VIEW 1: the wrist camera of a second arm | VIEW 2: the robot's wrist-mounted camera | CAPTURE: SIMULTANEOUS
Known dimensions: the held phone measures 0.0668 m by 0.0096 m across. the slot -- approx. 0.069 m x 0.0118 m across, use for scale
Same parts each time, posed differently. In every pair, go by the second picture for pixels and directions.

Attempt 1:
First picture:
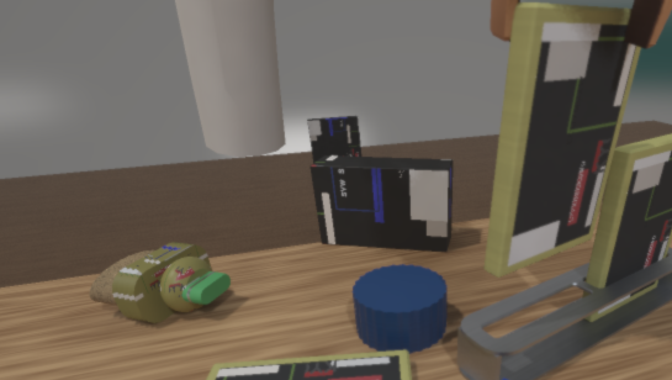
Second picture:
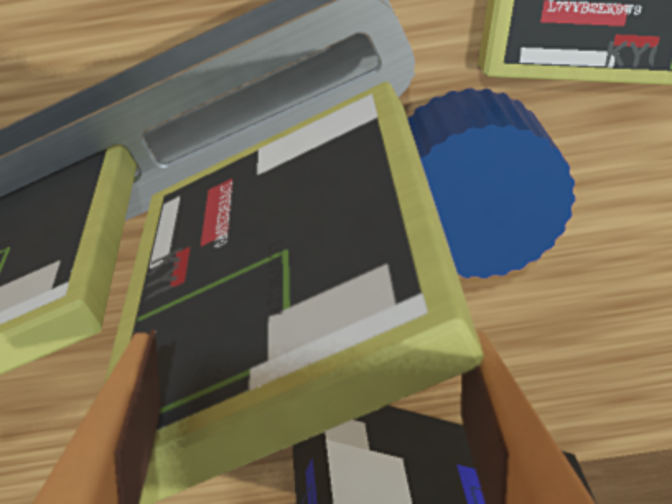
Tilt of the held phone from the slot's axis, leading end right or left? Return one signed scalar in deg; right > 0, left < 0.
2.0

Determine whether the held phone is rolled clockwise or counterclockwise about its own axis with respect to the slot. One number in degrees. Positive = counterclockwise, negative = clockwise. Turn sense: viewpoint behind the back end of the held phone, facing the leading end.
2.6

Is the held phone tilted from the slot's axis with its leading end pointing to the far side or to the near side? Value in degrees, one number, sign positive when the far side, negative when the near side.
1.2

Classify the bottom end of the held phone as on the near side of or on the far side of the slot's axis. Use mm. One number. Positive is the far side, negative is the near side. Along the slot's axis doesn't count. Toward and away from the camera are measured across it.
1

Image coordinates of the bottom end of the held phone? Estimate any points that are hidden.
[274, 152]

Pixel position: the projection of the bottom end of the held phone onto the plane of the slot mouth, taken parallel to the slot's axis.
[271, 104]

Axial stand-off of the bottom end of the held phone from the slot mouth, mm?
30 mm

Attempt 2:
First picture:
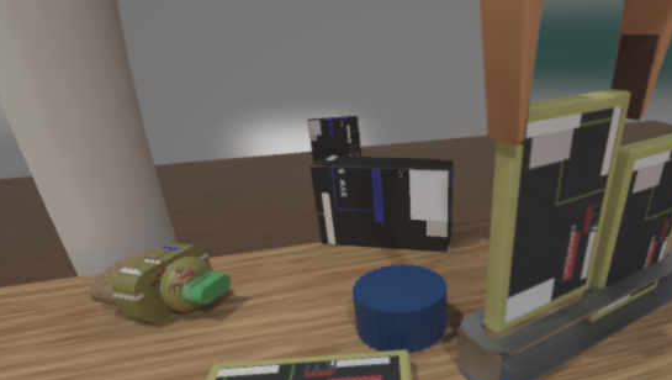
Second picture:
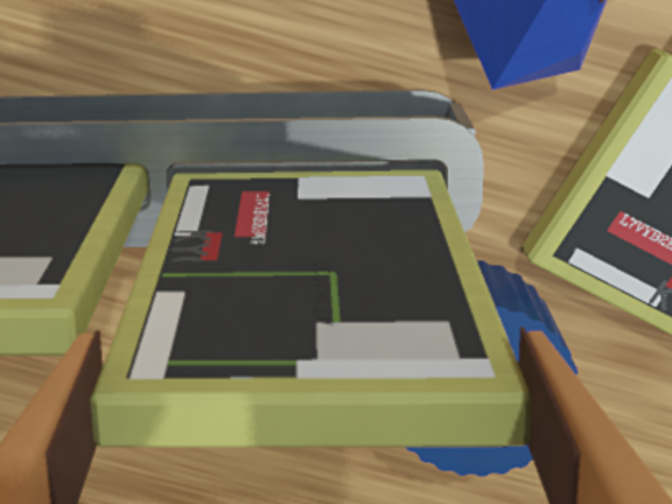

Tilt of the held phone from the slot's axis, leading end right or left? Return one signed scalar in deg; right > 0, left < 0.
-0.4

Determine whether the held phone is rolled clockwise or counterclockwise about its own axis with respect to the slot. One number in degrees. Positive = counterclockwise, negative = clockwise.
0.0

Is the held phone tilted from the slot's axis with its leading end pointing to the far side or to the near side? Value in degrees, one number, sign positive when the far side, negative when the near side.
0.0

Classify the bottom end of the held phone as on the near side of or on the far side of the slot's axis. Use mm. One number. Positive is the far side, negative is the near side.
1

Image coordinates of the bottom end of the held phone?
[306, 188]

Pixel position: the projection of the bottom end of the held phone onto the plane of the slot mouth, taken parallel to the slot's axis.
[306, 187]

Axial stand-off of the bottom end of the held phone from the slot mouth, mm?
0 mm

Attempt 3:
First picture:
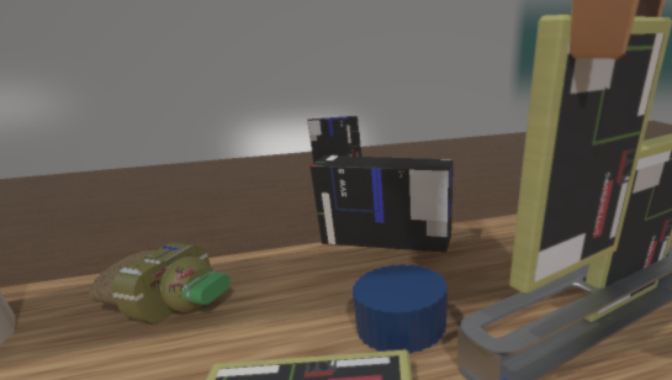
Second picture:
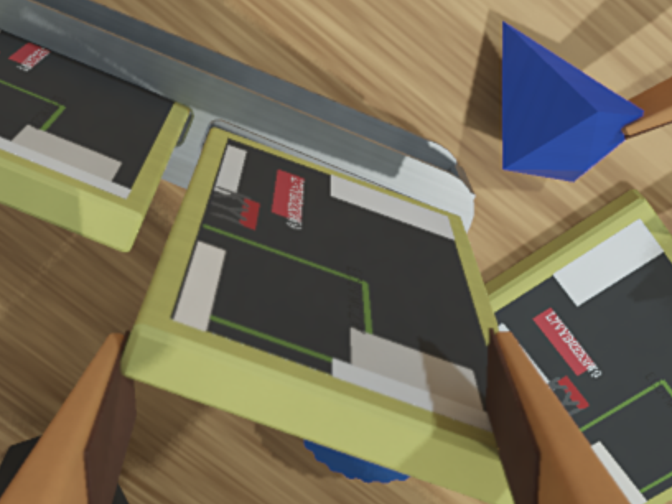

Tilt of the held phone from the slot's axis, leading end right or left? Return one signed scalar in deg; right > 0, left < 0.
0.9

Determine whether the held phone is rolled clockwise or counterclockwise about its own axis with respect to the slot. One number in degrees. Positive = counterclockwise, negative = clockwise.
2.8

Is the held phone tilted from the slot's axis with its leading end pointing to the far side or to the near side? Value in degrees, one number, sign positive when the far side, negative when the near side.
-0.1

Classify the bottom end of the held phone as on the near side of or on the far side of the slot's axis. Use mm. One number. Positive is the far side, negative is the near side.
-10

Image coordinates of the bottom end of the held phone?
[331, 186]

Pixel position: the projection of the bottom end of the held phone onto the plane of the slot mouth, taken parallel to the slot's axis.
[329, 151]

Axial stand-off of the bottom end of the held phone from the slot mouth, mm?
26 mm

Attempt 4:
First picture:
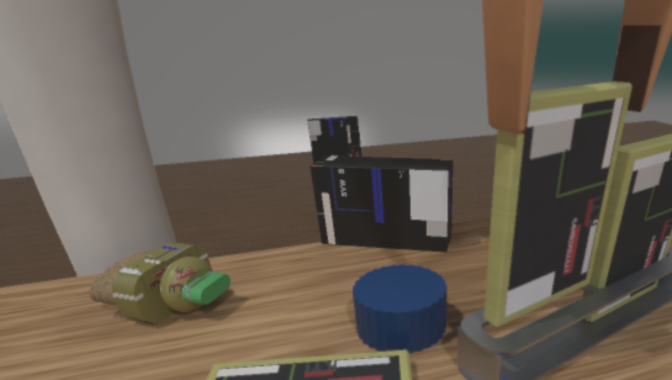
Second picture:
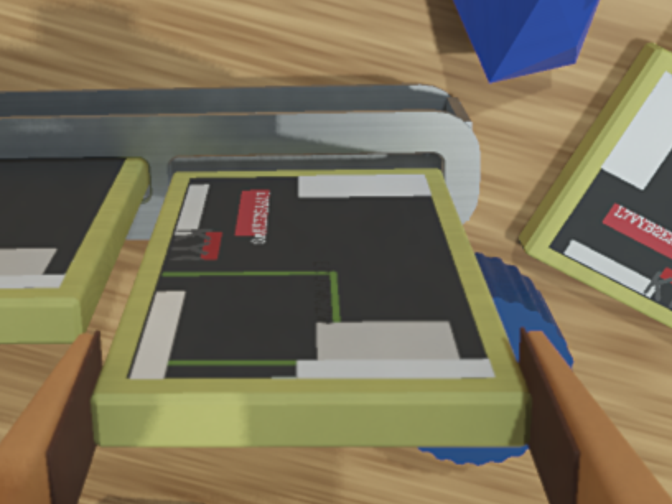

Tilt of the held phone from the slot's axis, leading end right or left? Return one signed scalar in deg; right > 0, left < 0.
0.0

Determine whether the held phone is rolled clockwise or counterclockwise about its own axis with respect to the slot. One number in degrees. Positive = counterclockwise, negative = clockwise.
0.0

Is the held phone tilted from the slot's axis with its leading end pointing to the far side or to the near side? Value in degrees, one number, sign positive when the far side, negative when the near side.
-0.2

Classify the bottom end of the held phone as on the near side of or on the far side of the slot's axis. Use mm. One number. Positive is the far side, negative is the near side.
1

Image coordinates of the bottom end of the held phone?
[306, 186]

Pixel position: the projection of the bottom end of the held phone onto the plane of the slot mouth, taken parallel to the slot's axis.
[306, 181]

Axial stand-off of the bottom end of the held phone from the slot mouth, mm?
4 mm

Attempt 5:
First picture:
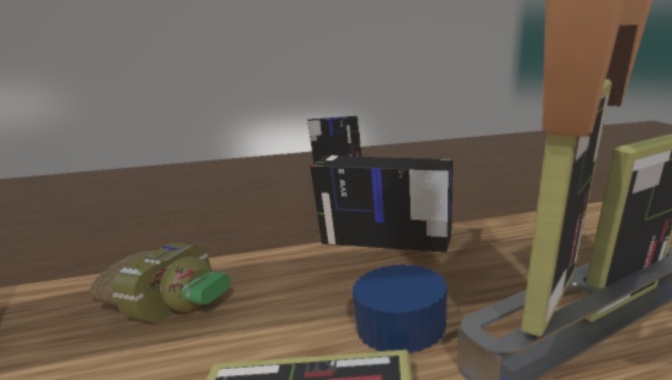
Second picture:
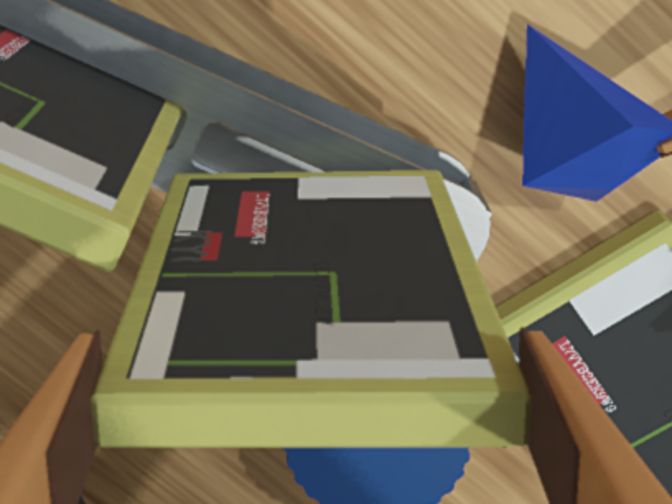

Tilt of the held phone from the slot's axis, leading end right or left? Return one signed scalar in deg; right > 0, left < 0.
0.0

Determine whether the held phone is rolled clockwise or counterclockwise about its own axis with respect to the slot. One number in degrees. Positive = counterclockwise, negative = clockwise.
26.3

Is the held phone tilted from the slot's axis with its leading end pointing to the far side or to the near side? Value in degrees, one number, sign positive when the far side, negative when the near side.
0.0

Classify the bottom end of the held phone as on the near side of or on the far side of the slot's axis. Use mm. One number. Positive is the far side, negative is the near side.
-4

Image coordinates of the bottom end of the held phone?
[306, 188]

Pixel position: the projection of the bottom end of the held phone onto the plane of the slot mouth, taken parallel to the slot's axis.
[306, 182]

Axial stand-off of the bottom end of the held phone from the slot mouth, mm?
4 mm

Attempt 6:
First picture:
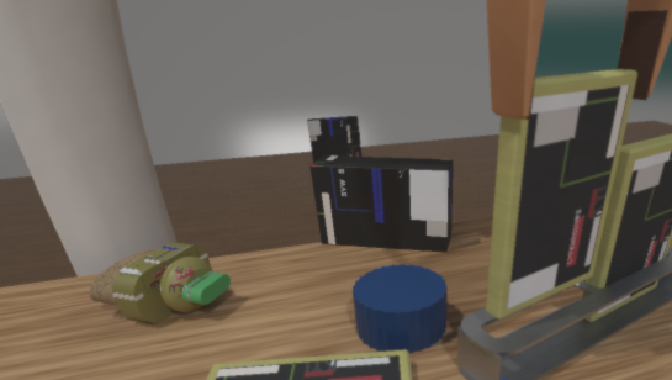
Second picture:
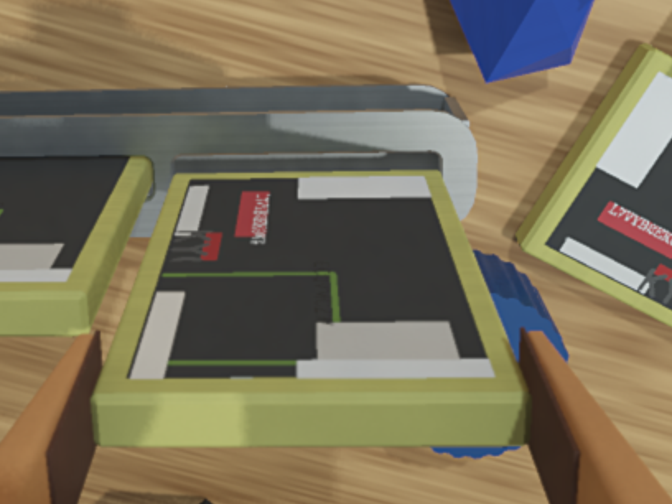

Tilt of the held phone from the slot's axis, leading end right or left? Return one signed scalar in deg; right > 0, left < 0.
0.0

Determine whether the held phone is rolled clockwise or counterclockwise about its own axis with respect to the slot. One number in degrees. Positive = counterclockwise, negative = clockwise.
0.0

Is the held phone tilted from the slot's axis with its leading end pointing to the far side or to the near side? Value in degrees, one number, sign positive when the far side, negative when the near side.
0.0

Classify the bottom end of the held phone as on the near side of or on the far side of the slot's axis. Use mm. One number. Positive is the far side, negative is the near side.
0

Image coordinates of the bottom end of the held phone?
[306, 188]

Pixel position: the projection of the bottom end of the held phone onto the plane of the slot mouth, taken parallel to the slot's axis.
[306, 176]

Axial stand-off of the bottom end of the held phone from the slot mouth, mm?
8 mm
